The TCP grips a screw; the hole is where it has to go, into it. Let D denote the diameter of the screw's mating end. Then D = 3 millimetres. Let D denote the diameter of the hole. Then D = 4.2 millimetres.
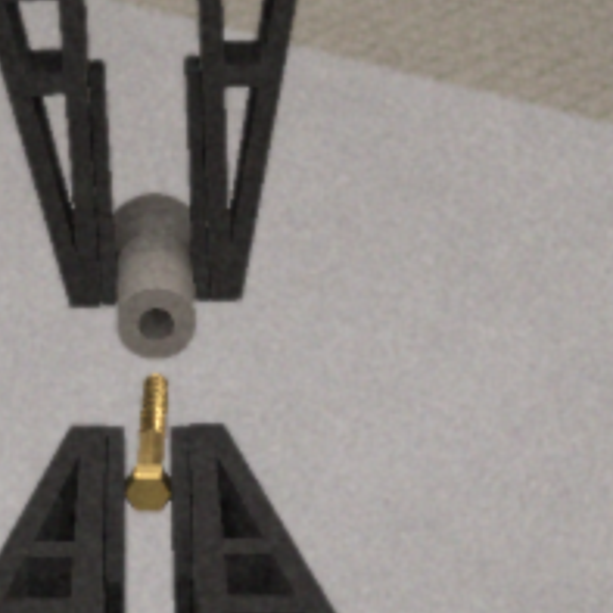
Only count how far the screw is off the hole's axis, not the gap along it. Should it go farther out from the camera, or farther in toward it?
Farther in toward the camera, 3 mm.

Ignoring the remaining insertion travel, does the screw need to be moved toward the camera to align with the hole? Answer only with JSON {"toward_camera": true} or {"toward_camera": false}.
{"toward_camera": true}
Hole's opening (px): (156, 324)
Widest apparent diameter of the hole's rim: 36 px
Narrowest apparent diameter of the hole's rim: 32 px
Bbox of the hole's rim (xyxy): [138, 308, 173, 340]
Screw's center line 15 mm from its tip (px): (151, 451)
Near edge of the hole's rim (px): (155, 308)
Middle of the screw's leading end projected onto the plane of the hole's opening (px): (155, 349)
